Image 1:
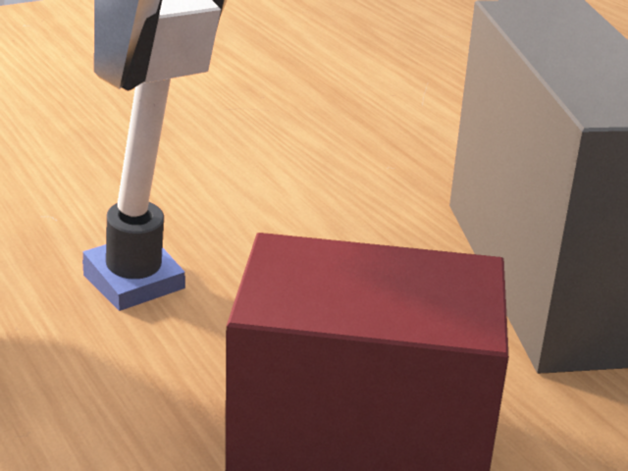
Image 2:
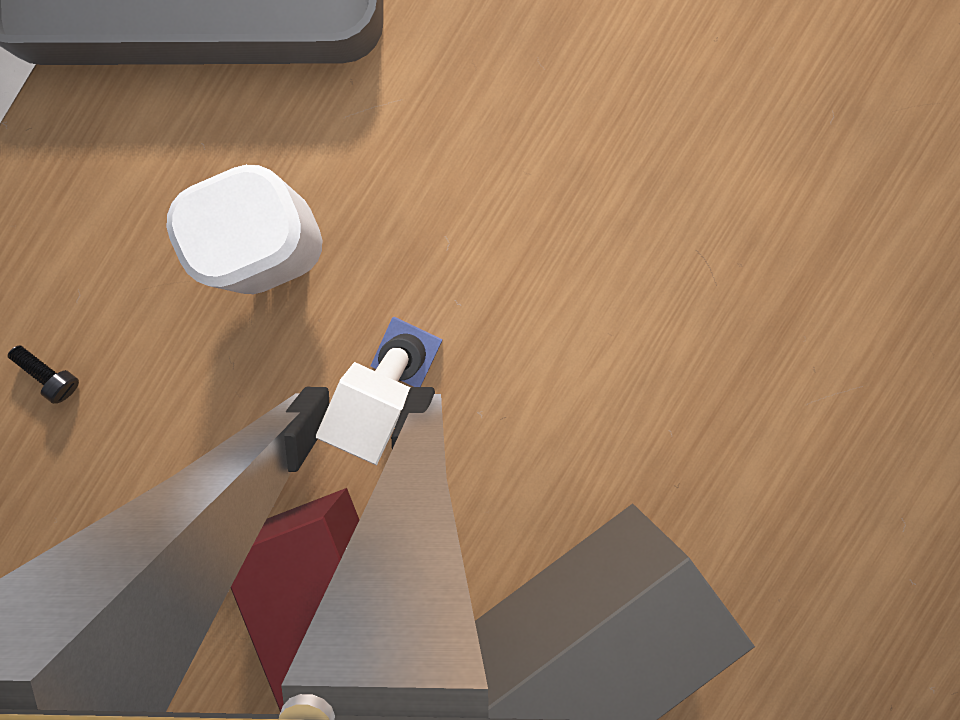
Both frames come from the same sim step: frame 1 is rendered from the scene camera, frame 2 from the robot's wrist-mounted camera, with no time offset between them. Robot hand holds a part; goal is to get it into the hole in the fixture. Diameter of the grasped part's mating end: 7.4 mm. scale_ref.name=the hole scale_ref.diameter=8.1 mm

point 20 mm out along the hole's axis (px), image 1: (138, 146)
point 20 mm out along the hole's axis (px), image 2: (389, 369)
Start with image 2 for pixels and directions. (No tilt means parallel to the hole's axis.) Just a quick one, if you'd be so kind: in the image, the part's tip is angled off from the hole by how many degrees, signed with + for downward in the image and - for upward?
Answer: -7°
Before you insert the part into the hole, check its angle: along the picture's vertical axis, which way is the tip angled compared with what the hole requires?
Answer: Up
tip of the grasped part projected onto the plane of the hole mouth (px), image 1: (132, 214)
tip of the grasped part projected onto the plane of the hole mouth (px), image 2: (398, 357)
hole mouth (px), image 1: (135, 214)
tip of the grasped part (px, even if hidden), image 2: (397, 357)
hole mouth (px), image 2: (399, 359)
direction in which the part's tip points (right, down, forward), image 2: [0.04, -0.26, 0.96]
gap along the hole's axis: 1.5 mm
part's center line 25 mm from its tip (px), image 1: (145, 127)
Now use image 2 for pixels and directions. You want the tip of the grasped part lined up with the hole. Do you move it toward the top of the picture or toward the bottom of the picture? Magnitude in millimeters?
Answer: 0.8 mm down
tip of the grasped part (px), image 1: (132, 209)
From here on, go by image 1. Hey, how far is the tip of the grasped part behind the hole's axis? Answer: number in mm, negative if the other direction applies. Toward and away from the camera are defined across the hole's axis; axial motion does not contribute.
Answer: 0.2
